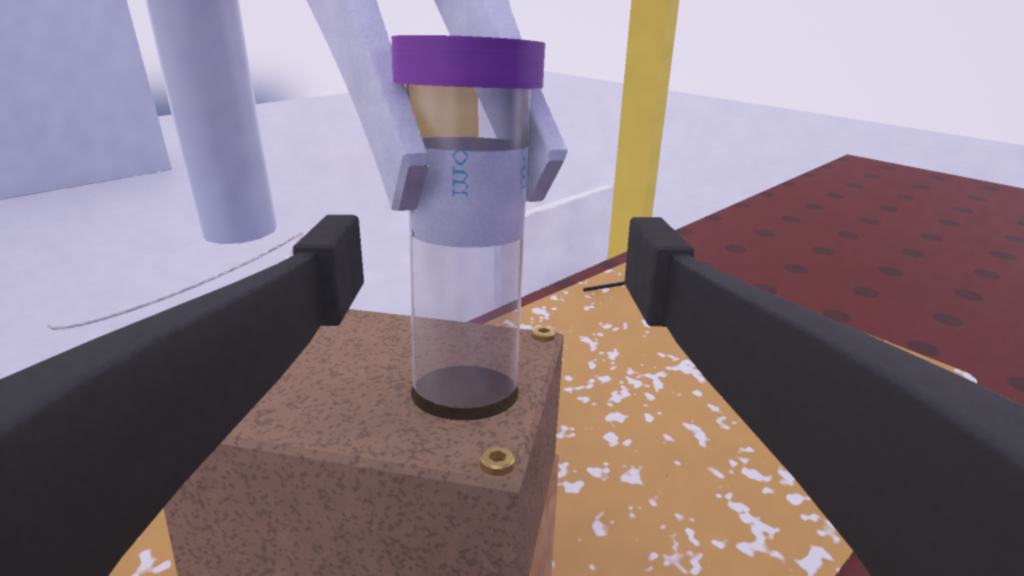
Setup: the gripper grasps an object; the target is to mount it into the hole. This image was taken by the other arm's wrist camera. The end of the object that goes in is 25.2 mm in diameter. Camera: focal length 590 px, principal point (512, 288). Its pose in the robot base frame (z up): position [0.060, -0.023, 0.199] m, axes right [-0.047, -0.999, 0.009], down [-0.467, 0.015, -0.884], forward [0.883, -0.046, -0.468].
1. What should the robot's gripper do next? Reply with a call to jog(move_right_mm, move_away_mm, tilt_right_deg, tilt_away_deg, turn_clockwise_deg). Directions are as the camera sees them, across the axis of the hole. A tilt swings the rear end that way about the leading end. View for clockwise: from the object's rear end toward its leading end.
jog(0.0, 0.1, 0, 0, 0)

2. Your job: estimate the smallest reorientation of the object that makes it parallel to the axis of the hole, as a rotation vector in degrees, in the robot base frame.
[0, 0, 0]

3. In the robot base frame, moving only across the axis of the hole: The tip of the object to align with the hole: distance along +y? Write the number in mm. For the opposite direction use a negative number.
0.0

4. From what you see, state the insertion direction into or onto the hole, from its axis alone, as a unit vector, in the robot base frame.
[-0.13, 0.03, -0.99]

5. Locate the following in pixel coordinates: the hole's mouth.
(465, 390)

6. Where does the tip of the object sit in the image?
(465, 383)

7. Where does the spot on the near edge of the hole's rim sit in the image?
(464, 420)

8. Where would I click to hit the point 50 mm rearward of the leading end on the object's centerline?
(467, 176)

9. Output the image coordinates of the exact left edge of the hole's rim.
(411, 390)

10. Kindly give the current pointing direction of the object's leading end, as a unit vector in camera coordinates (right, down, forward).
[-0.04, 0.94, 0.34]

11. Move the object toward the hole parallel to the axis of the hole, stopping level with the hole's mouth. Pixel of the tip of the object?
(465, 390)
